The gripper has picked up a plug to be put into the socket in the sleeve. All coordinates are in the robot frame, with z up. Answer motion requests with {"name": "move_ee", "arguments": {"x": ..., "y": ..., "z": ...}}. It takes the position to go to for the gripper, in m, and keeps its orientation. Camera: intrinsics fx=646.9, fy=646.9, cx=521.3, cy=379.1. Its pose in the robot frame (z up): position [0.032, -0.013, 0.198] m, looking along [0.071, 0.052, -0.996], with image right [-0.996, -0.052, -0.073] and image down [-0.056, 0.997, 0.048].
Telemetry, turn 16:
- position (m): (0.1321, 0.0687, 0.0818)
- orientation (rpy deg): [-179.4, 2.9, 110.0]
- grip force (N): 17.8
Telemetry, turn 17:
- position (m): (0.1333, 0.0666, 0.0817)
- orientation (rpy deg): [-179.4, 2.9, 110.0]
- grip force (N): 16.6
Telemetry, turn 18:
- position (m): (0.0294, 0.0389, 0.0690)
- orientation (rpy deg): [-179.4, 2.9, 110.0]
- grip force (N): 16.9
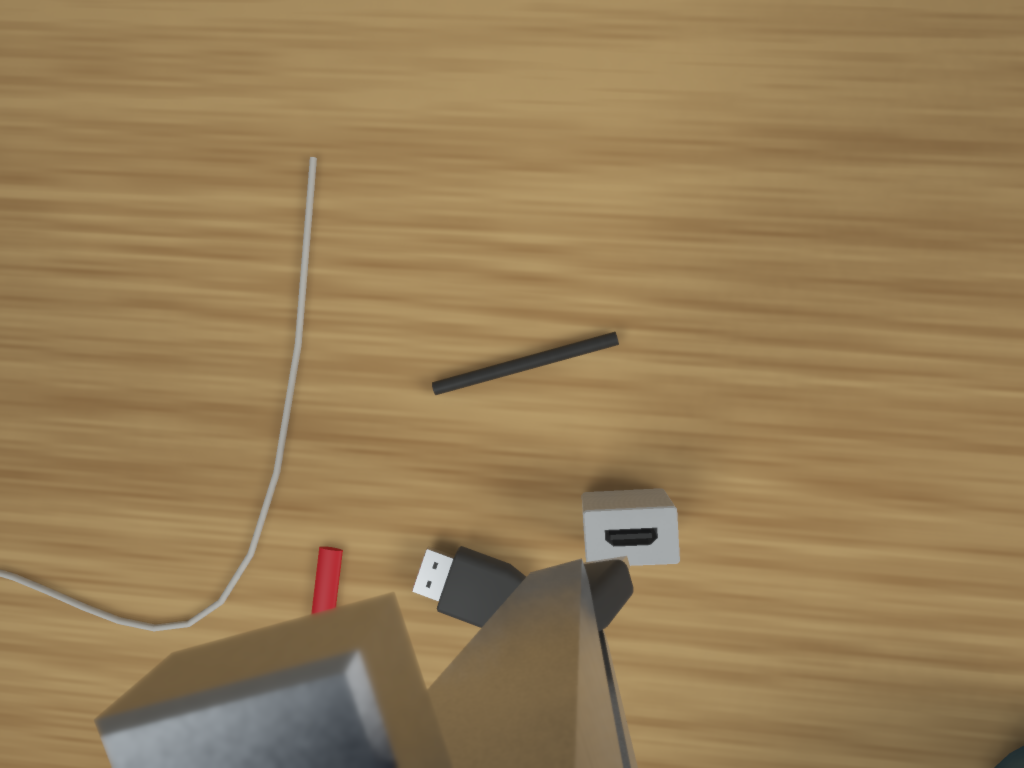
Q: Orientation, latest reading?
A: [-179.4, 2.9, 110.0]
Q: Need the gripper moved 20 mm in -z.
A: {"name": "move_ee", "arguments": {"x": 0.0294, "y": 0.0389, "z": 0.0490}}
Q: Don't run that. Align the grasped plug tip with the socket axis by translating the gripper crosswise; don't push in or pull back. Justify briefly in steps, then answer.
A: Now at (0.0294, 0.0389, 0.0690)
Move by (-0.0091, -0.0008, 0.0000)
x: 0.0294 - 0.0091 = 0.0203
y: 0.0389 - 0.0008 = 0.0381
z: 0.0690 + 0.0000 = 0.0690
Answer: {"name": "move_ee", "arguments": {"x": 0.0203, "y": 0.0381, "z": 0.0690}}
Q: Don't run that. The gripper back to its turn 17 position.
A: {"name": "move_ee", "arguments": {"x": 0.1333, "y": 0.0666, "z": 0.0817}}
